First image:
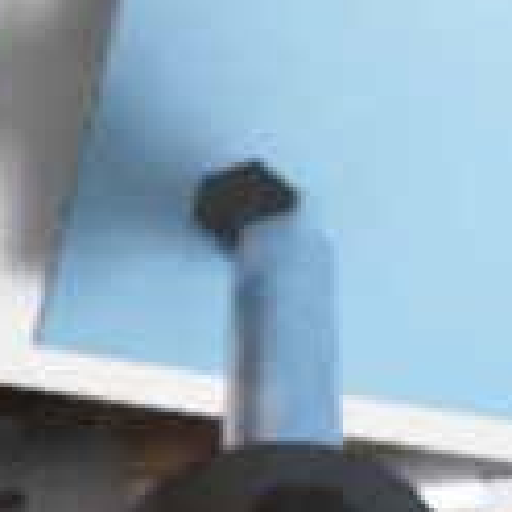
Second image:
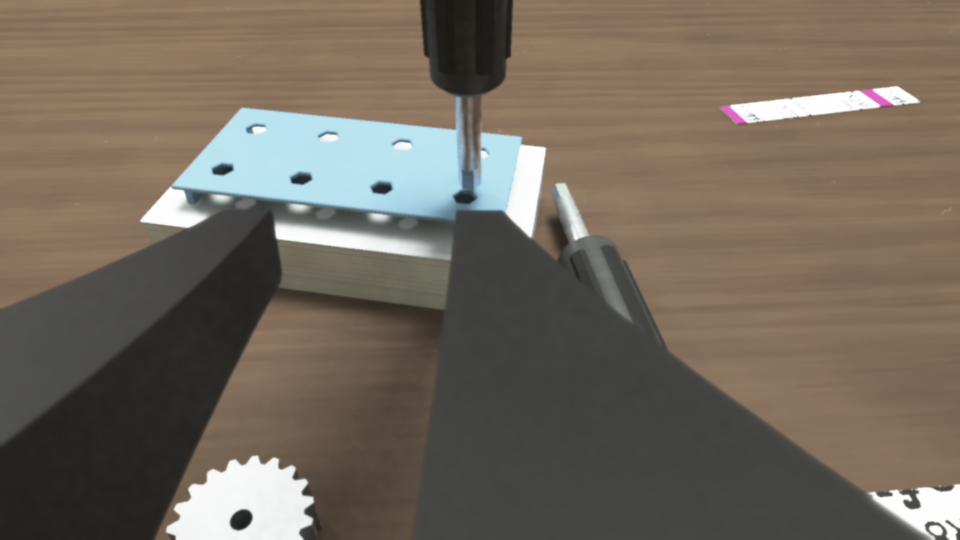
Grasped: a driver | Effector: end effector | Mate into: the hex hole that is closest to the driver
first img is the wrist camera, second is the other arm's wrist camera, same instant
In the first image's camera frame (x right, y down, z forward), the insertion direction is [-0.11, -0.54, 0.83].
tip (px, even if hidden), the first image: (282, 255)

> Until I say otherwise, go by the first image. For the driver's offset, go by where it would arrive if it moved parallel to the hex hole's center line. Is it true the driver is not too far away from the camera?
No

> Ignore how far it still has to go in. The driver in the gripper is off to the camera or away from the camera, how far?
Away from the camera, 2.6 mm.

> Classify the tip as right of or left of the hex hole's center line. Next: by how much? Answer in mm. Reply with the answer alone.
right, 2.3 mm

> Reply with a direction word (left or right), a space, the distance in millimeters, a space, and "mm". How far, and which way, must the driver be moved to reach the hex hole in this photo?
left 2.3 mm
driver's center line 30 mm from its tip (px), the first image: (283, 455)
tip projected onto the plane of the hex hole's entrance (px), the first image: (276, 231)
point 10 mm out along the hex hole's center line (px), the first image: (257, 272)
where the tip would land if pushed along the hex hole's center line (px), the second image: (469, 192)
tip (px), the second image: (469, 183)
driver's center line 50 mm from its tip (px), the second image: (467, 64)
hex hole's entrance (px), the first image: (244, 210)

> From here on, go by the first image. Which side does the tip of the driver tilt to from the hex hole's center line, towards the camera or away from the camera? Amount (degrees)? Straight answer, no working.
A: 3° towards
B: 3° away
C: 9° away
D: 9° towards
B

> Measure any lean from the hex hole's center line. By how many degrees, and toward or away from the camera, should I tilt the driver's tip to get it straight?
3 degrees, toward the camera.
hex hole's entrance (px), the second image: (464, 196)

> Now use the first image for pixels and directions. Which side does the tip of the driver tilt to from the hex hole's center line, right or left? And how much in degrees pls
right, 6°

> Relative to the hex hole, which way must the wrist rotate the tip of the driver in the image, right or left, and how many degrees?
Left, 6 degrees
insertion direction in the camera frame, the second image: [-0.02, 0.73, 0.68]

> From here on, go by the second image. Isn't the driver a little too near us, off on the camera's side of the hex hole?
No

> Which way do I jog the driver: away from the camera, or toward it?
toward
